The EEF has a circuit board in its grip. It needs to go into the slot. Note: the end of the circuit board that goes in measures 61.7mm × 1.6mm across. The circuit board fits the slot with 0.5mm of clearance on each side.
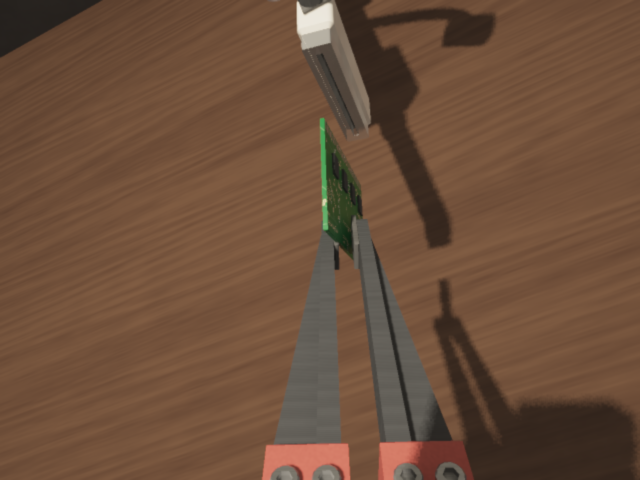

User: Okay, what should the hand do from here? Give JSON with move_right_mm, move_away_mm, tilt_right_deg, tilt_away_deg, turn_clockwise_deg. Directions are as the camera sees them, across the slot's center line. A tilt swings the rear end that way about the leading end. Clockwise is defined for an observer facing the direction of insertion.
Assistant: {"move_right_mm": 0.1, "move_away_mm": 0.3, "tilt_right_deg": 0, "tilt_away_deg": 0, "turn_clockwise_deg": 0}
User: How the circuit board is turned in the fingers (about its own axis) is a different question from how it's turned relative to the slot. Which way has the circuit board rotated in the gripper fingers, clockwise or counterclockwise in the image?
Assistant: Counterclockwise
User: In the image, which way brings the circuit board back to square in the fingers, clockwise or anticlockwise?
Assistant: clockwise
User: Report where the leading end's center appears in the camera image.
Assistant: [343, 156]
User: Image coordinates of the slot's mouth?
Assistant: [340, 100]
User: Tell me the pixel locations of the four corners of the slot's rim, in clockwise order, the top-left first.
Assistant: [316, 55], [322, 53], [358, 135], [353, 136]
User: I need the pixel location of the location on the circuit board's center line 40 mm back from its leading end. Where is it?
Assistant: [347, 246]
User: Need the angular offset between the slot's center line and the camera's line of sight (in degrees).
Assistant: 55°
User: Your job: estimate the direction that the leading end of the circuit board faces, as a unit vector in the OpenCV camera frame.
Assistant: [-0.03, -0.95, 0.30]
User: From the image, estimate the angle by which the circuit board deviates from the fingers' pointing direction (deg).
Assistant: 41°
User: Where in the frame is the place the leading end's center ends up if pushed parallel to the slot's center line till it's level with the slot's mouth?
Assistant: [340, 100]
